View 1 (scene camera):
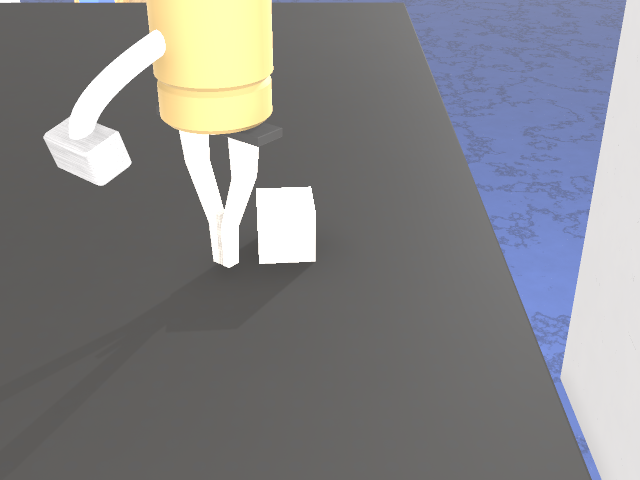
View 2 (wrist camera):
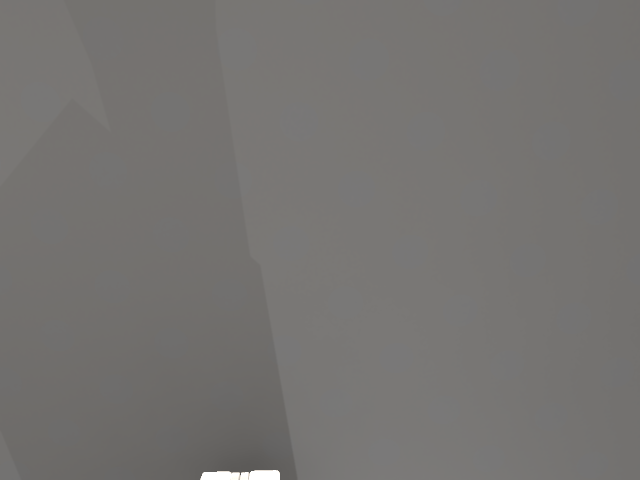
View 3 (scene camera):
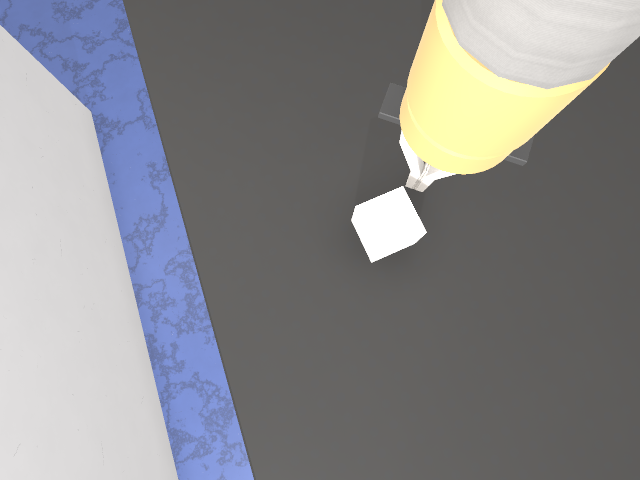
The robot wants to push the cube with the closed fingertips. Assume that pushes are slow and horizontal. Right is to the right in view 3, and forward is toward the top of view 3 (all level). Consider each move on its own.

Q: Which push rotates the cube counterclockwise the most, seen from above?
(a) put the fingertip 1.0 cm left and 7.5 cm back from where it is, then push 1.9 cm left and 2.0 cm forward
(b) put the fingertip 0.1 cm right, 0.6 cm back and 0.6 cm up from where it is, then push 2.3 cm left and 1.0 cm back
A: (b)
